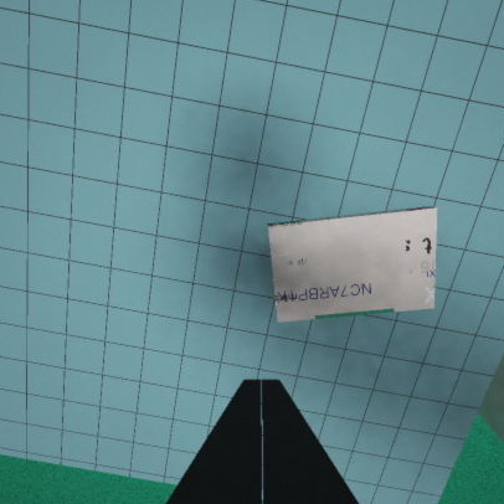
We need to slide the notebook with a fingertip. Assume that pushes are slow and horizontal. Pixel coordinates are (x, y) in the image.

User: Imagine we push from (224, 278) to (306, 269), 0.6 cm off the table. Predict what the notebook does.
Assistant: It slides along with almost no turn.
